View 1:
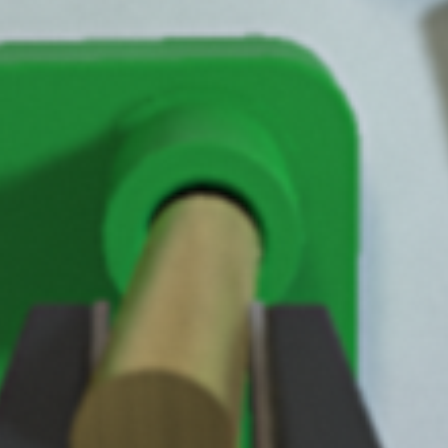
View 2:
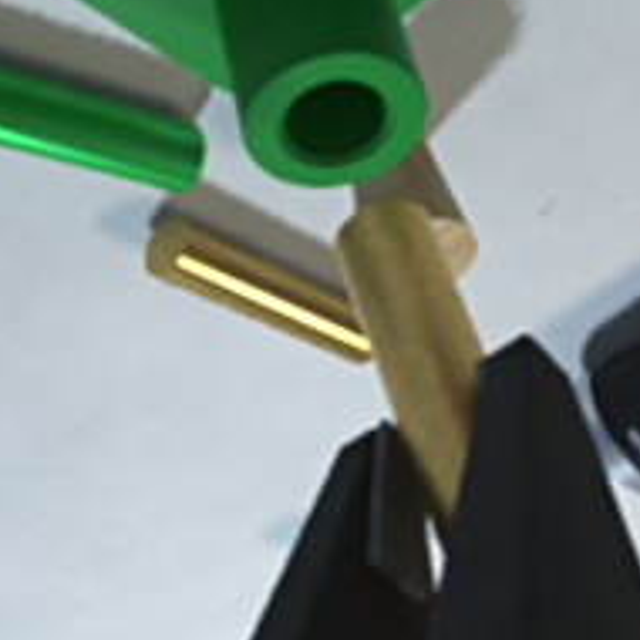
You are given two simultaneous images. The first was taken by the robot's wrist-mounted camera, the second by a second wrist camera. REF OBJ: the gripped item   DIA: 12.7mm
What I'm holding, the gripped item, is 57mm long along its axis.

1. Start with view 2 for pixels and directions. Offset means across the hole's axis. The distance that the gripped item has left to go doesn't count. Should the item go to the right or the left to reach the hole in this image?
The left
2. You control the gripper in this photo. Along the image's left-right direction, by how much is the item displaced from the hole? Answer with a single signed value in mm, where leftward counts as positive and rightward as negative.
-2 mm
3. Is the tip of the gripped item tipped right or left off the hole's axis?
Left
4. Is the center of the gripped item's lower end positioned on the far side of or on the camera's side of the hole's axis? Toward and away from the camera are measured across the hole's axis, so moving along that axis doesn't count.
Far side
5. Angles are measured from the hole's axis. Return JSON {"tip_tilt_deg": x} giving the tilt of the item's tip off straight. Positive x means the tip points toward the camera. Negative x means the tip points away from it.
{"tip_tilt_deg": -2}
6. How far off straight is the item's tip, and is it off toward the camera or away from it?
2°, away from the camera
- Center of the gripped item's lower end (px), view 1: (202, 252)
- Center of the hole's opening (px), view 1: (201, 241)
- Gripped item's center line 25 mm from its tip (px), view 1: (185, 319)
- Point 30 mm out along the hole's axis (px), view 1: (205, 316)
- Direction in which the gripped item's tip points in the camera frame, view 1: [0.08, -0.30, 0.95]
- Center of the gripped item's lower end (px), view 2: (382, 236)
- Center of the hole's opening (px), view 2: (337, 125)
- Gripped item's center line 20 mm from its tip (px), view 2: (430, 359)
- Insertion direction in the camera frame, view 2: [-0.24, -0.83, 0.51]
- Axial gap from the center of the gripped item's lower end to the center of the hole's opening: 17 mm
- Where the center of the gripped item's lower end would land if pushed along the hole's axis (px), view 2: (354, 136)
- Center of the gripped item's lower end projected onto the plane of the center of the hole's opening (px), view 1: (200, 214)
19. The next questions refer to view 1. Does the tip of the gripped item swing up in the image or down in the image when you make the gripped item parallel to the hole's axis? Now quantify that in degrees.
0°
